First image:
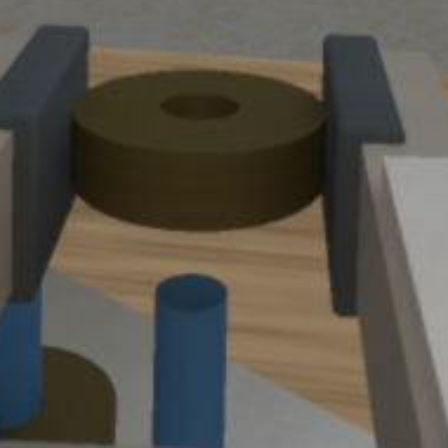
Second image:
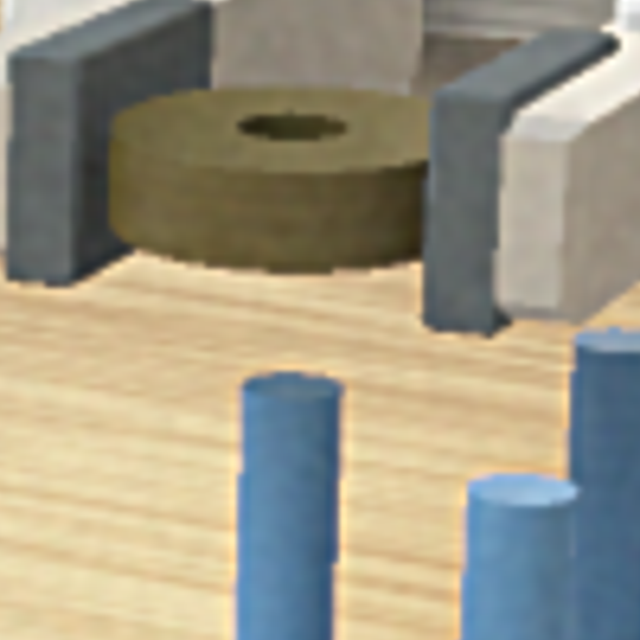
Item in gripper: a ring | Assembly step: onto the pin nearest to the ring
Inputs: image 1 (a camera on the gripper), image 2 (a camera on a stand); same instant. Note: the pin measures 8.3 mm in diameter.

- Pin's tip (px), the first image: (191, 292)
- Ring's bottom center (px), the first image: (198, 177)
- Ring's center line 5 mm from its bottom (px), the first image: (199, 133)
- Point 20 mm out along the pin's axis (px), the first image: (195, 120)
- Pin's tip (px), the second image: (292, 385)
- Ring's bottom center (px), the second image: (290, 226)
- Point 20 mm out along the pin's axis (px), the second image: (301, 141)
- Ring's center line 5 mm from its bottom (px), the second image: (291, 165)
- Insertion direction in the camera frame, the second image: [-0.01, 0.94, 0.33]
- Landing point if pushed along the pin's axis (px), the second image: (285, 386)
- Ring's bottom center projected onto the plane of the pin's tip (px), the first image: (195, 289)
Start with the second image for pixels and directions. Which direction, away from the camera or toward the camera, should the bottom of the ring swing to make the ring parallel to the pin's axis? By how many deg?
2 degrees toward
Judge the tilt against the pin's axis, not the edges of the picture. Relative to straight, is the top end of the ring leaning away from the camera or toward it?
It leans 2 degrees toward the camera.
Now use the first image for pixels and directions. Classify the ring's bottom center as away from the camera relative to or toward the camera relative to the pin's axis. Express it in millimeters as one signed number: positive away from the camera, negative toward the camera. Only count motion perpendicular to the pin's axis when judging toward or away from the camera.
+0.6
